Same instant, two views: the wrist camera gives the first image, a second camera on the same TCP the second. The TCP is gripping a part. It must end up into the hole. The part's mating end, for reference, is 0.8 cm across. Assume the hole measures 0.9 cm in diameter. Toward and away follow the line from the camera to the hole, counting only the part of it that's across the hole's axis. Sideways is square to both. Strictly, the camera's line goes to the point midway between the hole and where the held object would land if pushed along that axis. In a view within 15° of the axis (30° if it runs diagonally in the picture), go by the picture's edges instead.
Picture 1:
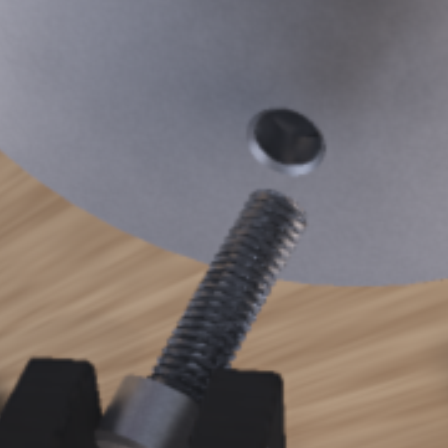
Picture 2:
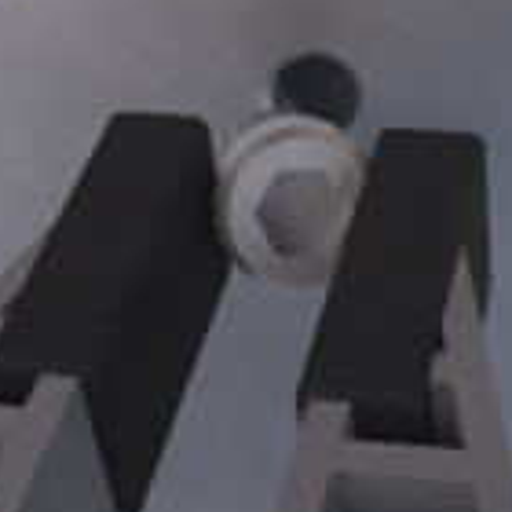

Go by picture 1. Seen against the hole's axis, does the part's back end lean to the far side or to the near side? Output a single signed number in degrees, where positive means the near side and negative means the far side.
-20
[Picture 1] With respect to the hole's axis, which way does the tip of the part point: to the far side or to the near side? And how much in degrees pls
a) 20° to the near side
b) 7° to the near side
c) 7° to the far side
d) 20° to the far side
a
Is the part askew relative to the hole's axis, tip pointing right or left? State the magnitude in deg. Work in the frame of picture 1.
Right, 4°
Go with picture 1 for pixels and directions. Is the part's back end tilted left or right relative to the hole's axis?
Left
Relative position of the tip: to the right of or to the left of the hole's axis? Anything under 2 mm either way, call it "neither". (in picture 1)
Right
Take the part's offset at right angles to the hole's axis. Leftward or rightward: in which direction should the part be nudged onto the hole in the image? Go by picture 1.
Leftward
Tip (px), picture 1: (280, 207)
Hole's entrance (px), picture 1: (285, 142)
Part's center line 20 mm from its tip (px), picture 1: (203, 346)
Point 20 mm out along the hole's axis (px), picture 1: (235, 243)
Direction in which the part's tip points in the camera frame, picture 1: [0.38, -0.85, 0.37]
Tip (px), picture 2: (269, 149)
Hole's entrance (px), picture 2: (314, 101)
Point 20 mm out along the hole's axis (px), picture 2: (294, 188)
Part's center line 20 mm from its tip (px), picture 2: (286, 181)
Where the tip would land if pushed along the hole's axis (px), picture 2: (283, 99)
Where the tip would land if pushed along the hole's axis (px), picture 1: (308, 147)
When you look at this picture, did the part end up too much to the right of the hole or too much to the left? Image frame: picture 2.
left
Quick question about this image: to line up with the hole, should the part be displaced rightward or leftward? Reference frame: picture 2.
It should be displaced rightward.
